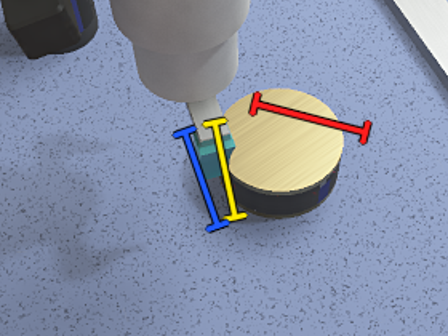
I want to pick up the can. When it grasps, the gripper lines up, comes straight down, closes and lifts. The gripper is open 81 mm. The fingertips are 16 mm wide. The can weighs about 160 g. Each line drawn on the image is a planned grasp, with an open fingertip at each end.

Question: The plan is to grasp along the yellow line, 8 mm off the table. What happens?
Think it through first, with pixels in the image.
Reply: Open fingertips: [214, 122] and [235, 217]
Way in: clear.
The fingers overlap it by 27 mm from their tips.
They only catch its edge, so the first finger pushes it aside.
Answer: A finger catches its edge, and pushes it aside.
